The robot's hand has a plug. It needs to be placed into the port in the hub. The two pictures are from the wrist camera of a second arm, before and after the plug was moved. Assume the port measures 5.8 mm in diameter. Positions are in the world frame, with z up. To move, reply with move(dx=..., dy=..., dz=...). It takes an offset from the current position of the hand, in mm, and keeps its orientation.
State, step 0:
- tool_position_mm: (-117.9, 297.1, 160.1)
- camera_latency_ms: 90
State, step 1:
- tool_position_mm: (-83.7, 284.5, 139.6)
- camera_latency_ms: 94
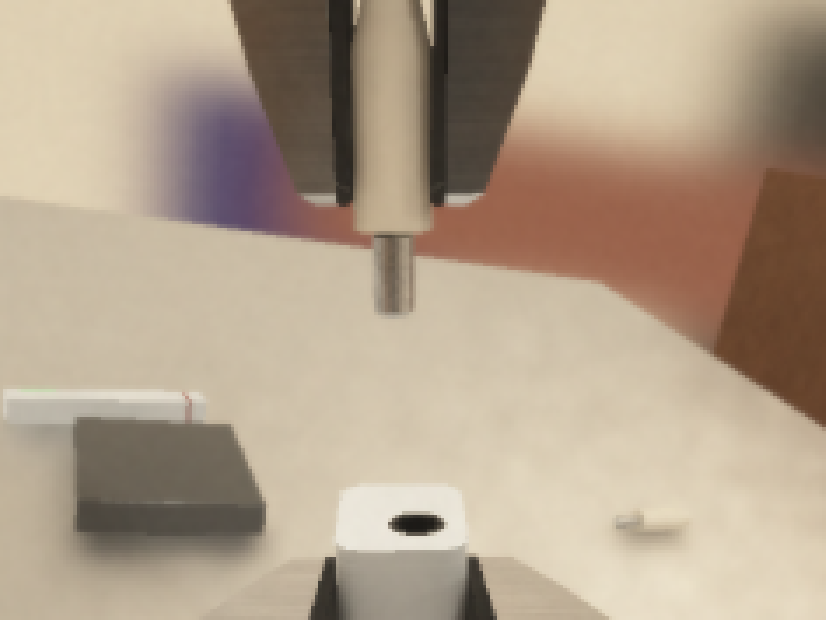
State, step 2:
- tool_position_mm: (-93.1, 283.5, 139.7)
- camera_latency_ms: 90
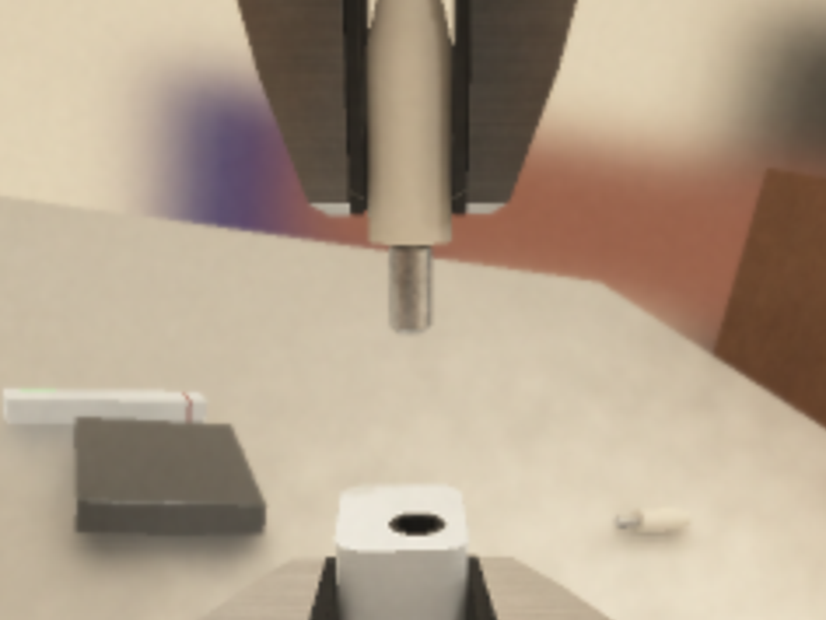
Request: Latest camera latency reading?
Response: 90 ms
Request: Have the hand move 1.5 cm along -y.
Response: move(dx=0.0, dy=-15.0, dz=0.0)
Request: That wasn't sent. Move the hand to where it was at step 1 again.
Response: move(dx=9.4, dy=1.0, dz=-0.1)
